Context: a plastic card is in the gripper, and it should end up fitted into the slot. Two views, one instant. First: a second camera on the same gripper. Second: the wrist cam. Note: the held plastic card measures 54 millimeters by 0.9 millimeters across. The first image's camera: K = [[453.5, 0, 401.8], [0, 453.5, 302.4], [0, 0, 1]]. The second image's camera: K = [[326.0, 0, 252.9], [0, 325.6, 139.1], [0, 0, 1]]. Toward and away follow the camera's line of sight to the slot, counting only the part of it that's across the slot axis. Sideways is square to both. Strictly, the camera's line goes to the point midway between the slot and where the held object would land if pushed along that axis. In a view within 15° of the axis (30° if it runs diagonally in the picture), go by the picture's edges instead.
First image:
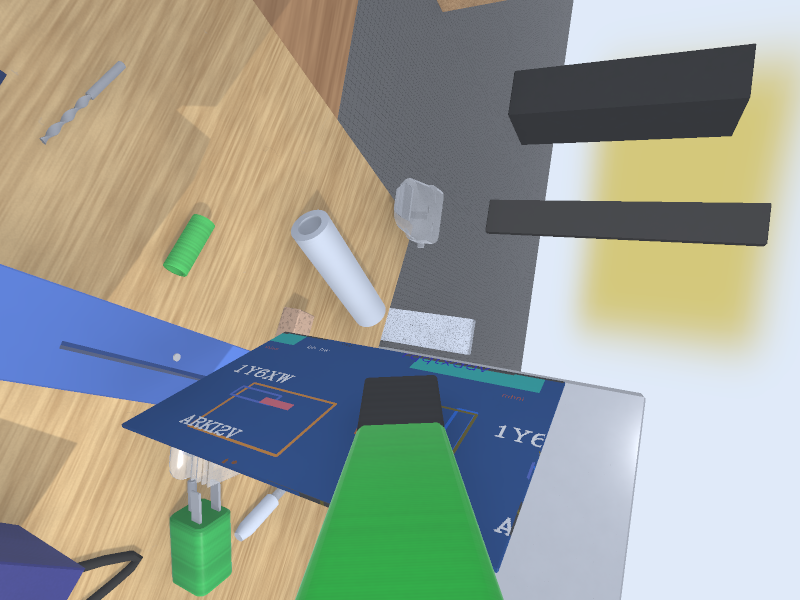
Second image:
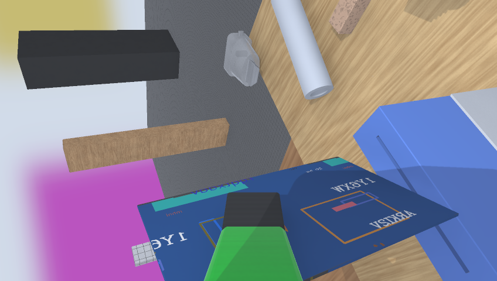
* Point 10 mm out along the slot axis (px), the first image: (197, 378)
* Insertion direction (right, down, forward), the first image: [-0.89, -0.11, 0.44]
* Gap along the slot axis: 5 mm
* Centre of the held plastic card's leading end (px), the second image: (387, 180)
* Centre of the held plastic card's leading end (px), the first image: (217, 370)
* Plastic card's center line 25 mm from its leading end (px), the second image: (335, 196)
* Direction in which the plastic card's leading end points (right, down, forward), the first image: [-0.88, -0.11, 0.46]
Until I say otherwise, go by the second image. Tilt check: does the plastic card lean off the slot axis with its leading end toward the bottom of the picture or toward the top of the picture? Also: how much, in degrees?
1° up
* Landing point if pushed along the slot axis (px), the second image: (397, 177)
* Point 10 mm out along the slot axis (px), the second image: (398, 203)
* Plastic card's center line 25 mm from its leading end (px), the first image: (288, 388)
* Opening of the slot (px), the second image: (417, 197)
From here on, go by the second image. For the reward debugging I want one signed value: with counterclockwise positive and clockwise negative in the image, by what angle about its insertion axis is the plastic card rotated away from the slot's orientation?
39°
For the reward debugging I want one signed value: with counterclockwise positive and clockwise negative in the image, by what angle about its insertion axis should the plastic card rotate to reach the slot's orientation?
-39°
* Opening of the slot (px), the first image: (171, 370)
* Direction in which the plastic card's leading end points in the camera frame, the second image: [0.88, -0.16, 0.44]
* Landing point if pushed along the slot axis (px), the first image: (204, 367)
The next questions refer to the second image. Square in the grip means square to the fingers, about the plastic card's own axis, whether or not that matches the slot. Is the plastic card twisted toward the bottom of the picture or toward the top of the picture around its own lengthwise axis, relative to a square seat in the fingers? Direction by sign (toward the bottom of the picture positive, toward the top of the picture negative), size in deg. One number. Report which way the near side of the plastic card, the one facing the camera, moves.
-1
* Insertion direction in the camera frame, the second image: [0.89, -0.15, 0.43]
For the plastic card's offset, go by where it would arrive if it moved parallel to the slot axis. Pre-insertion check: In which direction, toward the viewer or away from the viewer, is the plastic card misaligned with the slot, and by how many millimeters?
Away from the viewer, 5 mm
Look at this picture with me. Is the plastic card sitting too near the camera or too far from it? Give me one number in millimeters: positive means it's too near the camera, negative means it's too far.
-5 mm
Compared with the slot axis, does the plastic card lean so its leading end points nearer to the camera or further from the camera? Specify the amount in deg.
0°
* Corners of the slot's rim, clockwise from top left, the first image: (65, 341), (243, 385), (241, 390), (62, 349)
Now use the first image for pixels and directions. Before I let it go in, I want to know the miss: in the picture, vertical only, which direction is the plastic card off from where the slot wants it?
Up
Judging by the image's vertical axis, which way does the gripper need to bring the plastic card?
Down
